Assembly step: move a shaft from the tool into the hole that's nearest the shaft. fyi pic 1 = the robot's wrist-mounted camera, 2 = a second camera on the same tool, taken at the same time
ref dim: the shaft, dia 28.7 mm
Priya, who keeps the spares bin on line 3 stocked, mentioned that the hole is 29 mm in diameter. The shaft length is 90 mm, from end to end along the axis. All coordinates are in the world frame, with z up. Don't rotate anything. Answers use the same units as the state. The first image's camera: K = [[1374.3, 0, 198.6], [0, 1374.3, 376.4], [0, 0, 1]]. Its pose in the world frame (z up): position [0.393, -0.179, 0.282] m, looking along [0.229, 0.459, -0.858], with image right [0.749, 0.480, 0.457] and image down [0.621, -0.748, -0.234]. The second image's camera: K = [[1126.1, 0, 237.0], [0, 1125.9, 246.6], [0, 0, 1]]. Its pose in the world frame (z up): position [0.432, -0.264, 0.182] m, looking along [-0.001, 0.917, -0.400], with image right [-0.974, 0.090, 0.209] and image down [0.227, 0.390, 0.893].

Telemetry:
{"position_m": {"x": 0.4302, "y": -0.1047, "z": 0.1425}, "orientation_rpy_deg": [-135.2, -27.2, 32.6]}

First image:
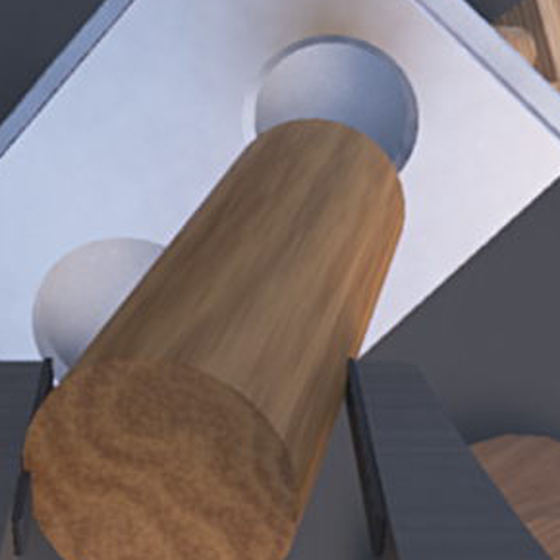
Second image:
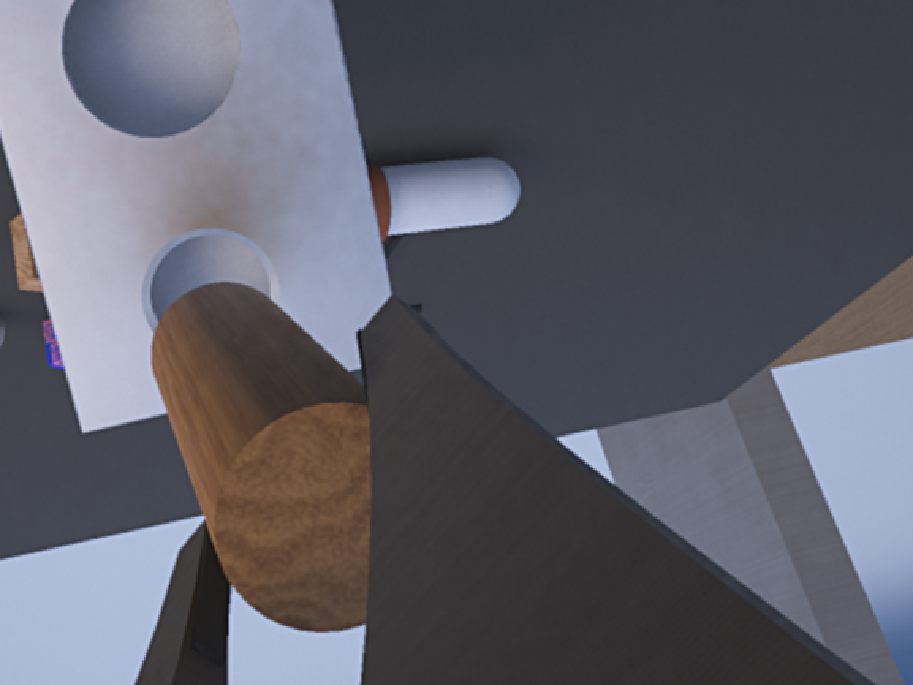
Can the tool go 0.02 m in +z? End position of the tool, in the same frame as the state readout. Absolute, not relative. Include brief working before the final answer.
Now at {"x": 0.4302, "y": -0.1047, "z": 0.1425}
Move by {"x": 0.0000, "y": 0.0000, "z": 0.0200}
x: 0.4302 + 0.0000 = 0.4302
y: -0.1047 + 0.0000 = -0.1047
z: 0.1425 + 0.0200 = 0.1625
Final answer: {"x": 0.4302, "y": -0.1047, "z": 0.1625}

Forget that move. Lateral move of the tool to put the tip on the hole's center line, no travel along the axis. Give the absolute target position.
{"x": 0.4314, "y": -0.1045, "z": 0.1428}
